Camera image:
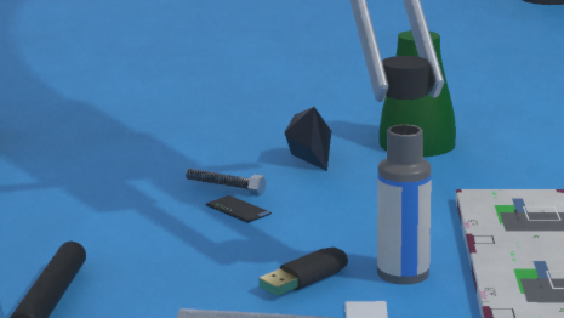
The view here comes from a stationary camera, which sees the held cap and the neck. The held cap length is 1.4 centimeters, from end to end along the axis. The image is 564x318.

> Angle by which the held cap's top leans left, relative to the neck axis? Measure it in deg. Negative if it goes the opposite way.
0
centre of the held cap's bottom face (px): (405, 92)
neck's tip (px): (405, 129)
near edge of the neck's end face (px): (404, 135)
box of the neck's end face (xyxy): [387, 124, 422, 135]
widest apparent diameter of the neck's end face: 36 px
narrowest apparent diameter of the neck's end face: 12 px
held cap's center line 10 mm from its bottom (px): (405, 70)
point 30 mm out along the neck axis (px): (405, 62)
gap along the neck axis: 16.6 mm
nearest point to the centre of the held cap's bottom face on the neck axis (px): (405, 93)
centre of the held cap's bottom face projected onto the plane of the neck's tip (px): (404, 129)
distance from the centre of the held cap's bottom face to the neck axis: 0.4 mm
